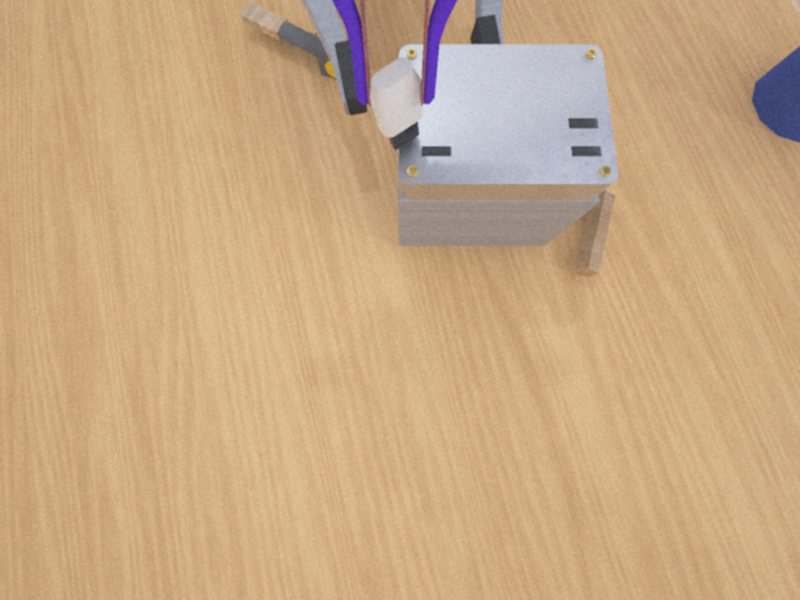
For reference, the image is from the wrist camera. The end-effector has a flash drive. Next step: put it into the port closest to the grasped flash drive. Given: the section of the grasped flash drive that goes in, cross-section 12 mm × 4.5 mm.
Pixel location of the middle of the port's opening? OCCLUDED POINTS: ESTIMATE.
(436, 151)

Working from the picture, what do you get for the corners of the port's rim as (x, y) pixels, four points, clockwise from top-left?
(421, 146), (451, 146), (451, 156), (421, 156)

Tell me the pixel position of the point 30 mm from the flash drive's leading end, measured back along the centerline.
(393, 83)

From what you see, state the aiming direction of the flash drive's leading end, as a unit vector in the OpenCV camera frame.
[0.13, 0.12, 0.98]

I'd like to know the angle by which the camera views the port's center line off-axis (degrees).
35 degrees

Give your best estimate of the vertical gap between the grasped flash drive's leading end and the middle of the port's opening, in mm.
1.0 mm

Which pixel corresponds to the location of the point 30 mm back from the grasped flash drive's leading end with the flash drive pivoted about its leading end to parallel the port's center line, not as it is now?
(406, 78)

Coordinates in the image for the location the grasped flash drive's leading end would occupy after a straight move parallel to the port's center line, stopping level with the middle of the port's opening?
(404, 140)

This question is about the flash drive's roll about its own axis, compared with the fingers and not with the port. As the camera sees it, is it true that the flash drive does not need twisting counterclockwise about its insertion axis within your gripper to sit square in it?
Yes

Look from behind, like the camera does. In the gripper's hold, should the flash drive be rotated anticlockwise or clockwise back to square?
It should be rotated clockwise by 31 degrees.

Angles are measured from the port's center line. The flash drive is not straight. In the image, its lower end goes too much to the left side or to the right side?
right

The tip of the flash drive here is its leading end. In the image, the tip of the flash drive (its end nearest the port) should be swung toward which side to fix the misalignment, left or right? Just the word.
left

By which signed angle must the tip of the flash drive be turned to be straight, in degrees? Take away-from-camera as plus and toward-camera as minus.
-4°

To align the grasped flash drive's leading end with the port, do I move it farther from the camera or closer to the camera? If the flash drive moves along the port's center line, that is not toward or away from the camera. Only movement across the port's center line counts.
closer

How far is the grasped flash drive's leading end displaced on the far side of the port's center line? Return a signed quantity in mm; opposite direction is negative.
3.7

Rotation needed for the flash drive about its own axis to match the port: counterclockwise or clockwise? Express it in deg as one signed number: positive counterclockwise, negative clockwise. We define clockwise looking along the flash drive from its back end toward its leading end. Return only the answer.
-31

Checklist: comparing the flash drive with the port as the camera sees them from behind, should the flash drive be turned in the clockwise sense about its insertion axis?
Yes
